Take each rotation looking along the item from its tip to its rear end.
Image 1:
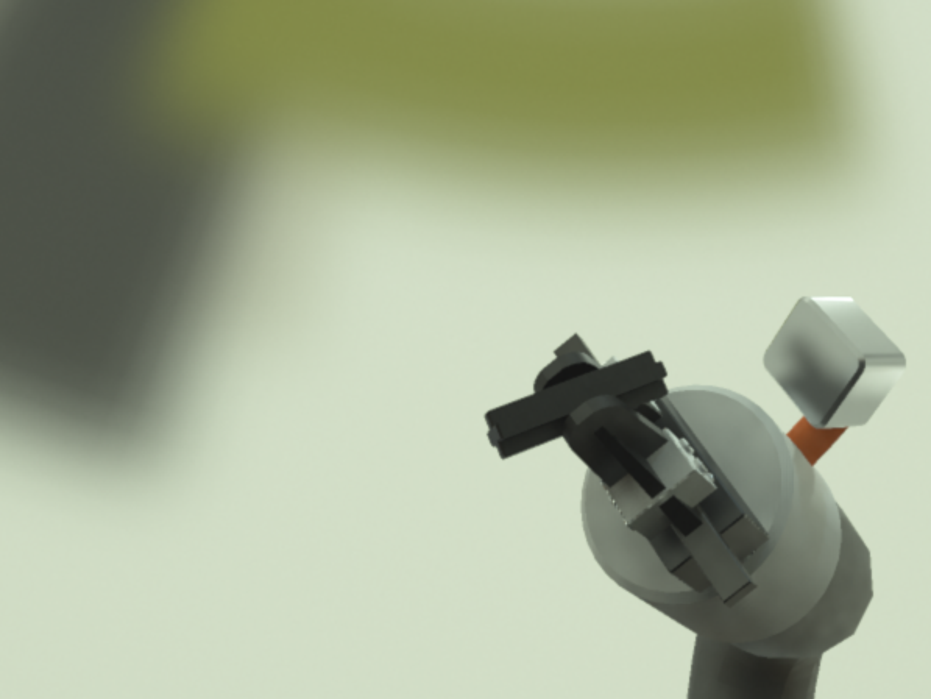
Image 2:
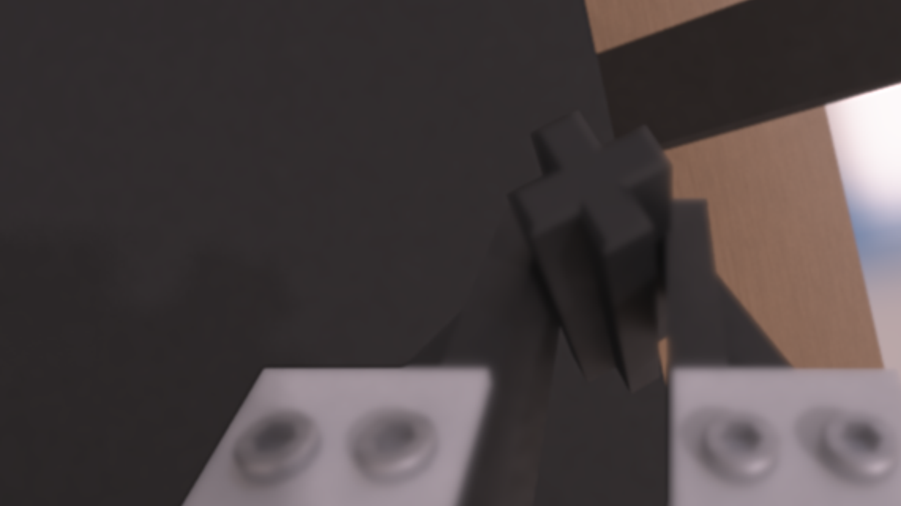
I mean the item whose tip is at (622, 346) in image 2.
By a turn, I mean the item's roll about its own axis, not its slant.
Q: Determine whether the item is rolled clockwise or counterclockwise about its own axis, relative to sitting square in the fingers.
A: clockwise
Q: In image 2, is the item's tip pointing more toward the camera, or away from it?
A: away
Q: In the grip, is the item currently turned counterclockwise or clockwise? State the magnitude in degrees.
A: clockwise, 30.7 degrees
